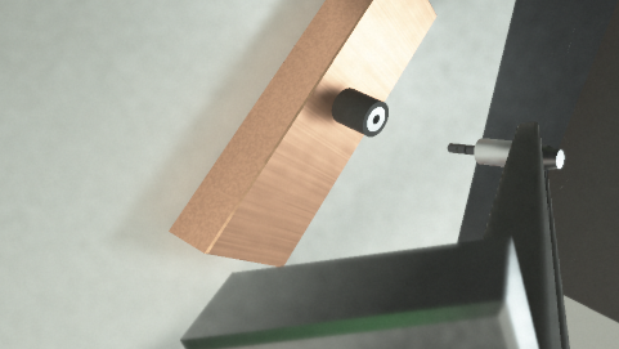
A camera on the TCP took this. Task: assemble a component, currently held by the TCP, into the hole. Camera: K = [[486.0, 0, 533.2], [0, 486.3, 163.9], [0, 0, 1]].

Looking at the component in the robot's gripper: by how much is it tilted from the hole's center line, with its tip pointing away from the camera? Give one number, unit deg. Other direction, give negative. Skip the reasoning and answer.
14
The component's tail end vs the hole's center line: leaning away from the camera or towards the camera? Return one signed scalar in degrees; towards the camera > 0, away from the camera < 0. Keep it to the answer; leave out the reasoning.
14
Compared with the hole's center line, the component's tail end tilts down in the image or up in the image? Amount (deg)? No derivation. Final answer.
up, 15°
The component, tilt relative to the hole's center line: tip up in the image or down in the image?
down
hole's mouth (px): (376, 119)
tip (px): (449, 147)
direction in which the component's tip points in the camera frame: [-0.88, -0.10, 0.46]
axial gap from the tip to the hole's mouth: 33.7 mm
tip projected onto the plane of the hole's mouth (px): (375, 114)
